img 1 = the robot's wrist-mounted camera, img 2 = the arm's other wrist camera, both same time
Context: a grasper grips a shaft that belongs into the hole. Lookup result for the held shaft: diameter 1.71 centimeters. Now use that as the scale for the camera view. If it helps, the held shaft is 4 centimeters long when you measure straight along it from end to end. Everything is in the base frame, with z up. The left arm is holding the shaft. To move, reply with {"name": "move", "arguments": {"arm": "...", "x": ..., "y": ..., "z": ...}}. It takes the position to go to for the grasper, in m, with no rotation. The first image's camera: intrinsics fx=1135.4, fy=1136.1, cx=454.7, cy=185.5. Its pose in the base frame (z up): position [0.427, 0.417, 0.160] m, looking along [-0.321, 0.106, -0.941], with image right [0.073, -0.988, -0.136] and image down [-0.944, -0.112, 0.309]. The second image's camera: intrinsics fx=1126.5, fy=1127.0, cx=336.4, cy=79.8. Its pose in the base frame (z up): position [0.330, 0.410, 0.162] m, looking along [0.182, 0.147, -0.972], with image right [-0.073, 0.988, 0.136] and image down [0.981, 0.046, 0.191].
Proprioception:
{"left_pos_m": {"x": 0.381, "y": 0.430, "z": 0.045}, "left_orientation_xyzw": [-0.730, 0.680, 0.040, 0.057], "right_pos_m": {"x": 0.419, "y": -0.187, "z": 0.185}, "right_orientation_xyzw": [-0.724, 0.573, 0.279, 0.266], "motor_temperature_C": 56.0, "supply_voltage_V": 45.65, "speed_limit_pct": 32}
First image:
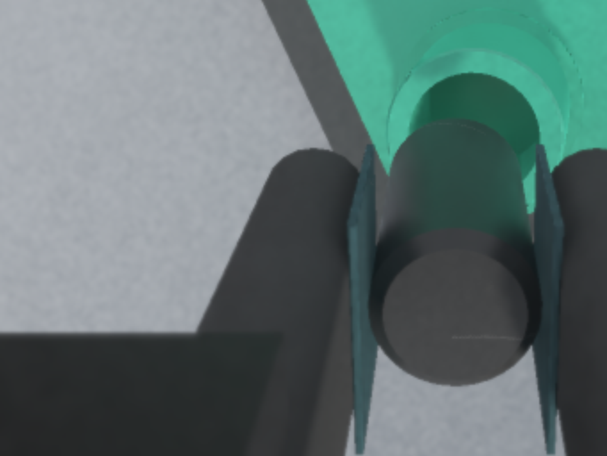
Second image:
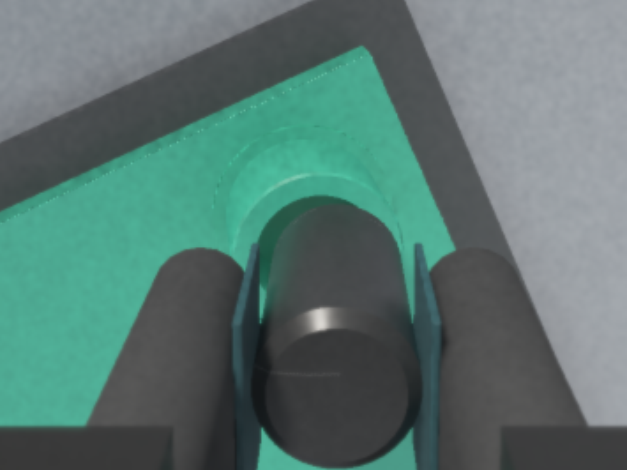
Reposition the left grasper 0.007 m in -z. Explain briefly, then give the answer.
Now at {"x": 0.381, "y": 0.430, "z": 0.045}
Move by {"x": 0.000, "y": 0.000, "z": -0.007}
x: 0.381 + 0.000 = 0.381
y: 0.430 + 0.000 = 0.430
z: 0.045 - 0.007 = 0.038
Answer: {"name": "move", "arguments": {"arm": "left", "x": 0.381, "y": 0.430, "z": 0.038}}

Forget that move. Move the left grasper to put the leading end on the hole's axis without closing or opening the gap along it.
{"name": "move", "arguments": {"arm": "left", "x": 0.384, "y": 0.429, "z": 0.045}}

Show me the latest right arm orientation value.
[-0.724, 0.573, 0.279, 0.266]
